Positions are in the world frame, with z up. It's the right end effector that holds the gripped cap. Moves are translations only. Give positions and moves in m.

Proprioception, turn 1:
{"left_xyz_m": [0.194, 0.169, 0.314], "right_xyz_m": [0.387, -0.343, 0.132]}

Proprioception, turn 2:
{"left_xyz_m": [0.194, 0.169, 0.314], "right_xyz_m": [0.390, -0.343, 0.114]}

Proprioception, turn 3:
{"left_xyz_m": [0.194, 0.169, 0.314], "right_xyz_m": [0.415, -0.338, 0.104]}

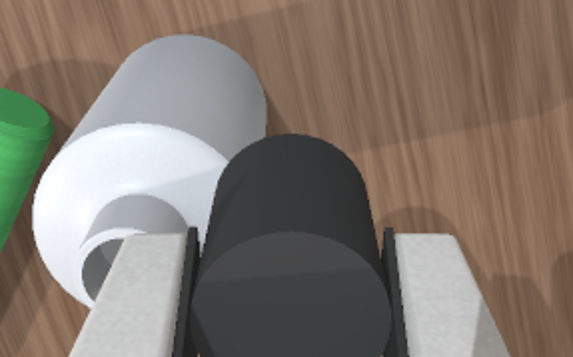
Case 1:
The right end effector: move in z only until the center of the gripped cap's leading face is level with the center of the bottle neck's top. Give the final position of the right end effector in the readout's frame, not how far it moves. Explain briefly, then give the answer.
Now at [0.415, -0.338, 0.104]
Move by [0.000, 0.000, -0.006]
x: 0.415 + 0.000 = 0.415
y: -0.338 + 0.000 = -0.338
z: 0.104 - 0.006 = 0.098
So: [0.415, -0.338, 0.098]
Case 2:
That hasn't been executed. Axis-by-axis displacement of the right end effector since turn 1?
[0.028, 0.005, -0.028]
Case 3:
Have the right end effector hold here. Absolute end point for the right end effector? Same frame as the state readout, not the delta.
[0.415, -0.338, 0.104]
